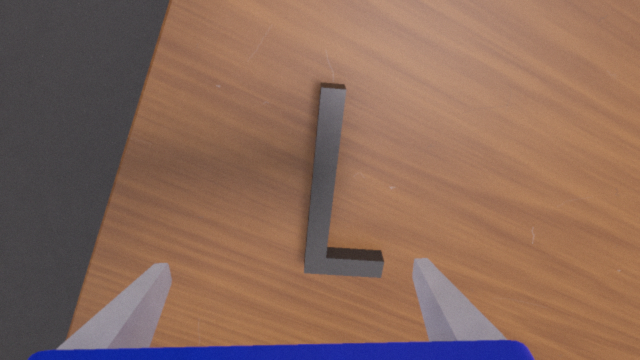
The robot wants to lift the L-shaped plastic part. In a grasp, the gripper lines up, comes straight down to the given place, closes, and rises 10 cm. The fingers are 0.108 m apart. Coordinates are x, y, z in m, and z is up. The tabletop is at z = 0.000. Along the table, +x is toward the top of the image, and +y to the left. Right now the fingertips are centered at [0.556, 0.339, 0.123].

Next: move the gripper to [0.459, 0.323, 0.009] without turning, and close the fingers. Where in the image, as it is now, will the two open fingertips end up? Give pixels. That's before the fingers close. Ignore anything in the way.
[254, 277] and [389, 275]

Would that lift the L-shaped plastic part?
No.

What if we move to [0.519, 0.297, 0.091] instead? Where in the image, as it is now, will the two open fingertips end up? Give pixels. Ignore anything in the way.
[275, 287] and [468, 283]

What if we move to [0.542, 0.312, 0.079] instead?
[247, 241] and [440, 237]

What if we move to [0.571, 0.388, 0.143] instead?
[18, 275] and [301, 270]

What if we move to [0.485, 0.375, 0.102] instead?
[139, 349] and [330, 345]

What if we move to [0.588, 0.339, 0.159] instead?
[120, 265] and [447, 258]

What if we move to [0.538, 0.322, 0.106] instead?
[221, 277] and [436, 273]

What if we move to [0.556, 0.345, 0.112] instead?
[165, 256] and [396, 252]
